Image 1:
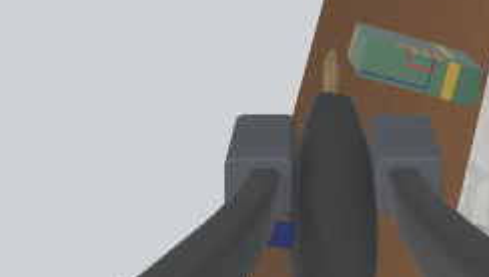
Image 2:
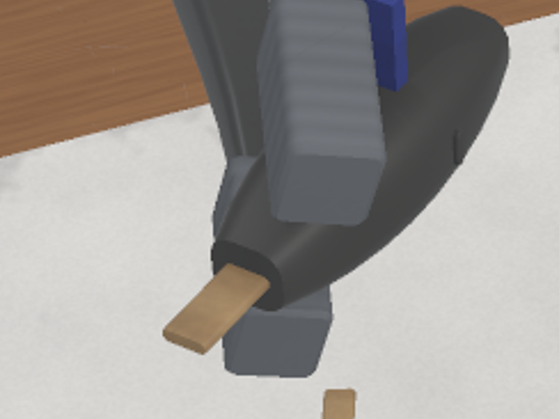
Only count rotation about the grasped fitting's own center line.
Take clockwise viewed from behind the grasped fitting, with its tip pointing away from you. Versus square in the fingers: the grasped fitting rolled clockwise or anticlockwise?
Clockwise
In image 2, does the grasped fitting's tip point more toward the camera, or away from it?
Toward
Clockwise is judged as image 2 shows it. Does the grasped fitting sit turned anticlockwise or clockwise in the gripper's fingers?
Anticlockwise
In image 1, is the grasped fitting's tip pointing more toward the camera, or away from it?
Away
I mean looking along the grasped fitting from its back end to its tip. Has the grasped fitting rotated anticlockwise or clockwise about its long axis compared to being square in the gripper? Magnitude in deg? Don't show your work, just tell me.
Clockwise, 17°
